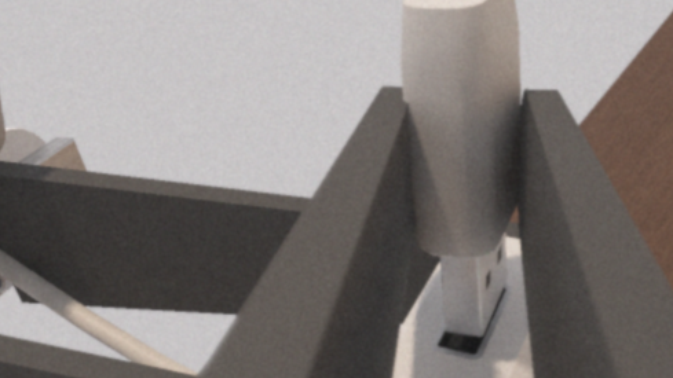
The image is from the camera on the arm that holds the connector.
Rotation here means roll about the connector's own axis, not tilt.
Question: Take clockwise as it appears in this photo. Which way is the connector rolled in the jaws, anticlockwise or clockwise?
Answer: Clockwise

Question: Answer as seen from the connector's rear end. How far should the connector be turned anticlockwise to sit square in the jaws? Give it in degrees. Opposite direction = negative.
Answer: 16

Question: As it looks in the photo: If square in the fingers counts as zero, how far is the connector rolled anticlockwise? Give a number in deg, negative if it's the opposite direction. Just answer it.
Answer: -16

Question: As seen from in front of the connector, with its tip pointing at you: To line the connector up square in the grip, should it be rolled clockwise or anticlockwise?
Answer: Clockwise
